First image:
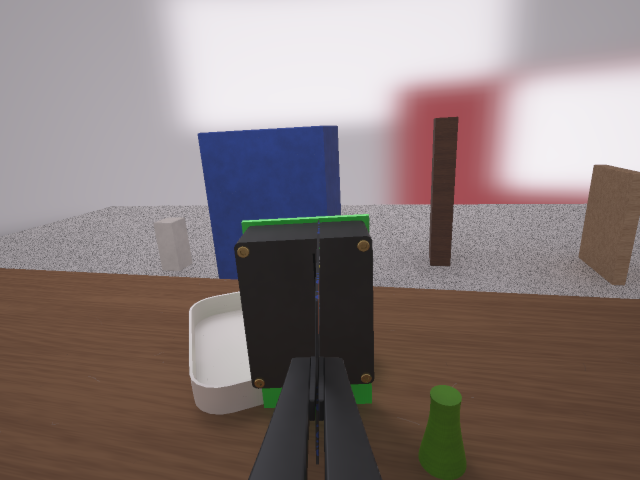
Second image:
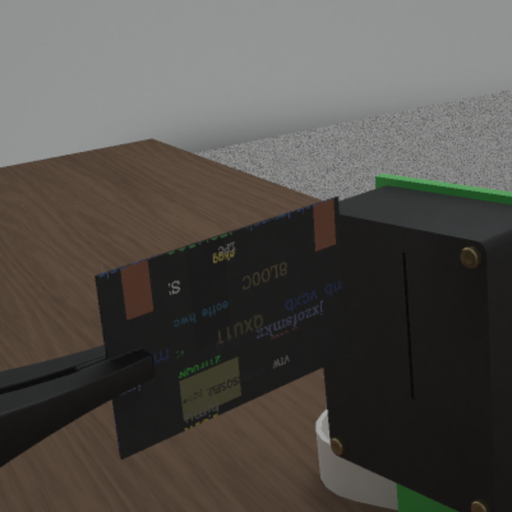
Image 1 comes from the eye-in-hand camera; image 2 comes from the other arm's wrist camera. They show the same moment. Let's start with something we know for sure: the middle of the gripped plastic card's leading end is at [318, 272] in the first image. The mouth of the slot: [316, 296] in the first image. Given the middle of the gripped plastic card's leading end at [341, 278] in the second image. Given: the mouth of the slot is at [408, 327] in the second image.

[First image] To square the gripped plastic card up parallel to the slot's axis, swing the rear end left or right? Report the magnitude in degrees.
0°
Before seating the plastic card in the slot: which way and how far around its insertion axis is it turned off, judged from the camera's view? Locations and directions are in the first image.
clockwise 3°
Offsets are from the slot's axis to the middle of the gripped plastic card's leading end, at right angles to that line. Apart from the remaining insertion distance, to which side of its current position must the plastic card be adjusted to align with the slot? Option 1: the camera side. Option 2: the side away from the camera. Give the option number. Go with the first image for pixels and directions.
2
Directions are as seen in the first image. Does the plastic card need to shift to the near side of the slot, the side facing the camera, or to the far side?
far
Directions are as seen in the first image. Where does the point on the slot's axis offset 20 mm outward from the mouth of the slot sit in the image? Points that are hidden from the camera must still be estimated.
[316, 311]
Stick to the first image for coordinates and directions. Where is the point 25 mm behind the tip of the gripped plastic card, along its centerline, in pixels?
[318, 294]
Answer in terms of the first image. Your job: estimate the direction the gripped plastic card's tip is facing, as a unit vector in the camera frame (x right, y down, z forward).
[0.00, -0.30, 0.95]
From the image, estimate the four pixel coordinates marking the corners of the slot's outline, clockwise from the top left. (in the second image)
[402, 254], [405, 255], [414, 397], [411, 396]
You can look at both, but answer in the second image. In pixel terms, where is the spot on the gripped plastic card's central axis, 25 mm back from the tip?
[281, 302]
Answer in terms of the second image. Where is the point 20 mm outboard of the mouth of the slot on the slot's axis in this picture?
[367, 346]
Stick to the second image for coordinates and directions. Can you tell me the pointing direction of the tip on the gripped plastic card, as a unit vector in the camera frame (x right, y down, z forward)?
[0.77, -0.28, 0.57]
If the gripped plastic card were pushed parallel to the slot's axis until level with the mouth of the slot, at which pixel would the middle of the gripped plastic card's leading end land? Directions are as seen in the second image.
[410, 251]
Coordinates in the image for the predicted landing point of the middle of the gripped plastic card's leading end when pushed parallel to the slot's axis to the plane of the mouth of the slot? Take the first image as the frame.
[319, 252]
